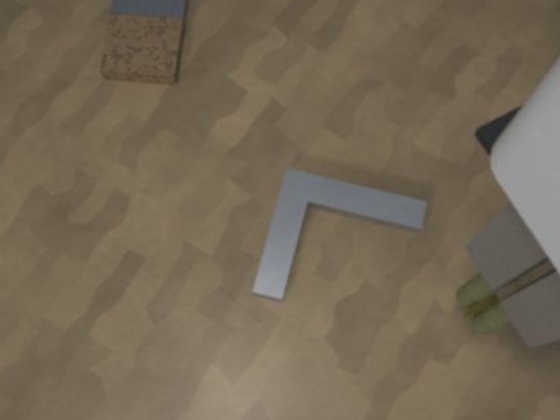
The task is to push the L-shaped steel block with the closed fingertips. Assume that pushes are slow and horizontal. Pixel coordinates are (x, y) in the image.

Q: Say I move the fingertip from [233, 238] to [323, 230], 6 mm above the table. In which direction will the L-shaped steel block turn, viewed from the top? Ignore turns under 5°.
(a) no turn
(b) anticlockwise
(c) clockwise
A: b
